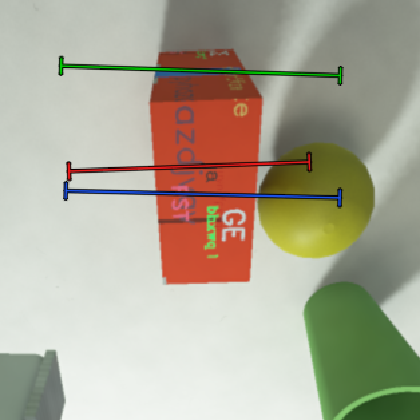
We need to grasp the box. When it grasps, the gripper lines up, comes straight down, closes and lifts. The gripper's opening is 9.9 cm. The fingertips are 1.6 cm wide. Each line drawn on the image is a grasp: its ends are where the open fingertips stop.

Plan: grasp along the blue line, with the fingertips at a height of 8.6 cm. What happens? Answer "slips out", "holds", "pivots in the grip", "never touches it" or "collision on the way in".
holds
